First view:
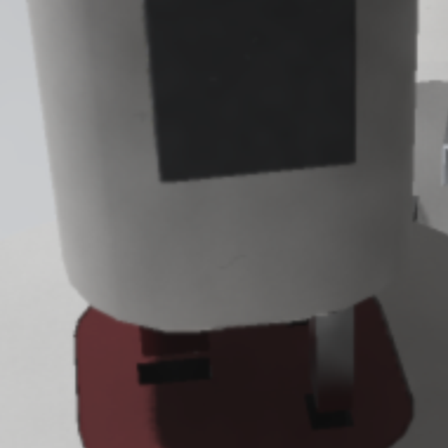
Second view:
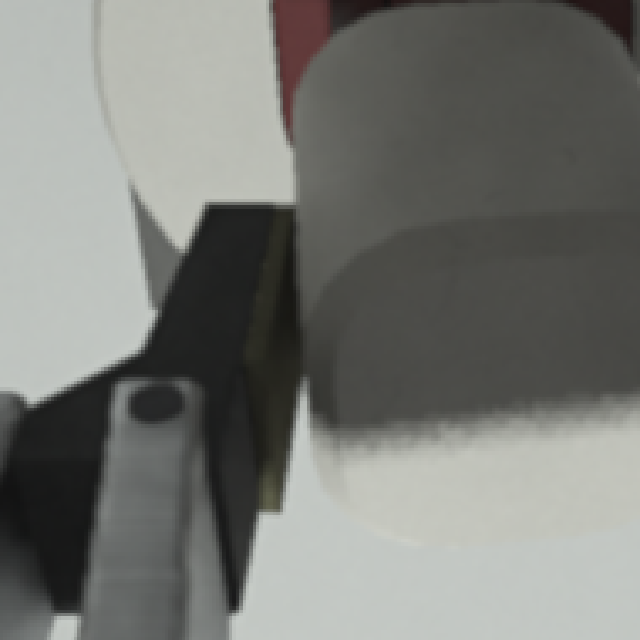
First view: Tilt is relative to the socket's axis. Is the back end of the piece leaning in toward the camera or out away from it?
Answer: toward
